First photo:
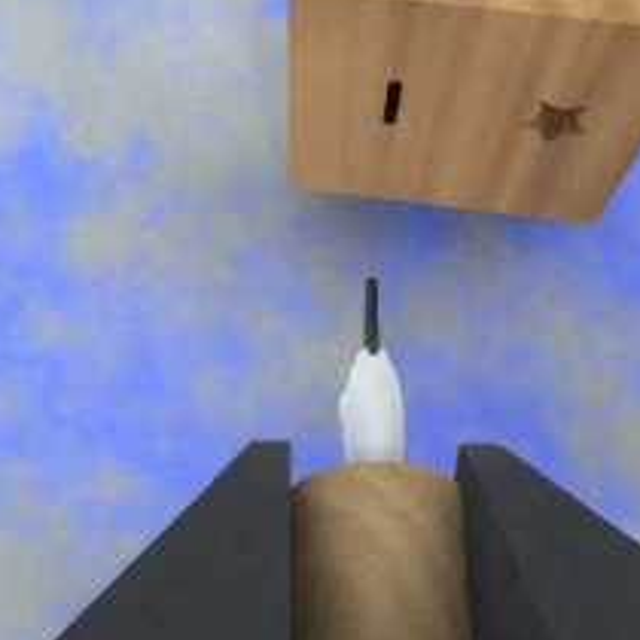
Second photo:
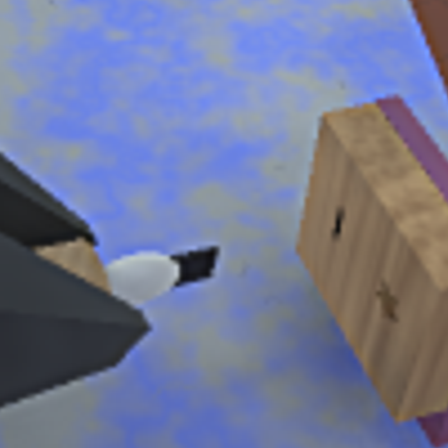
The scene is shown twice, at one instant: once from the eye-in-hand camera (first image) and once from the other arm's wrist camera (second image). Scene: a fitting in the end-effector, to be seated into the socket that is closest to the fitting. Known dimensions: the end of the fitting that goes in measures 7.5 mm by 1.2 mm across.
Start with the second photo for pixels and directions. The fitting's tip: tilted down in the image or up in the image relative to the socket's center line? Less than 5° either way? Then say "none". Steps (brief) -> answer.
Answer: Tip at (213, 262)
20 mm back along its center line: (112, 285)
If it were straight, that would be at (105, 287)
The difference has a component of 0.3 px up in the image
At about 5.91 px/mm, that's 0.3 / 5.91 = 0.1 mm
Its rear end leans asin(0.1 / 20) = 0° that way
Answer: none
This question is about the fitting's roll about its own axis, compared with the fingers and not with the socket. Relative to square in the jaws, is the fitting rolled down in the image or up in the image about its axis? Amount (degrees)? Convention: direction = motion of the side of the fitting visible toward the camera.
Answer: Up, 3°
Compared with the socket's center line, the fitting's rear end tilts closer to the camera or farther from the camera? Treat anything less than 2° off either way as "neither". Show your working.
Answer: If it were straight, the fitting would be seen about 73° from end-on
It's seen about 61° from end-on
Its rear end leans 73 - 61 = 12° closer to the camera, so its tip points farther from the camera
Answer: Closer
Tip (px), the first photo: (370, 297)
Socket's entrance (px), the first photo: (392, 103)
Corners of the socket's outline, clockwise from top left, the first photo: (388, 79), (403, 81), (395, 124), (382, 123)
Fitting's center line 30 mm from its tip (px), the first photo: (376, 550)
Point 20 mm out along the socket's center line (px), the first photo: (370, 256)
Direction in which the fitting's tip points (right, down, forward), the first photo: [0.03, -0.91, 0.41]
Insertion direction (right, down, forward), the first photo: [0.15, -0.96, 0.25]
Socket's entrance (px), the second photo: (338, 224)
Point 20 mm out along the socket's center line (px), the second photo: (234, 248)
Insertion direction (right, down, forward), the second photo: [0.95, -0.20, 0.22]
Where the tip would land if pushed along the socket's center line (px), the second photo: (338, 232)
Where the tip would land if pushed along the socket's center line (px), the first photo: (396, 112)
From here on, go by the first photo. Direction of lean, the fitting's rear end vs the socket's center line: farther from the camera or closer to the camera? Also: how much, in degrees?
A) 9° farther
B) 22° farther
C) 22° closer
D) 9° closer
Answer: D
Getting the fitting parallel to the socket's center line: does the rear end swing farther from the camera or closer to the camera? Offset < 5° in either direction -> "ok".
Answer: Farther
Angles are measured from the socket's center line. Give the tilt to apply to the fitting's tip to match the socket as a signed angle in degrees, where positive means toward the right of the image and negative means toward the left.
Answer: +8°
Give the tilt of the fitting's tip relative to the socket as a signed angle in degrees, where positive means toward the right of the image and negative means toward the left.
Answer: -8°
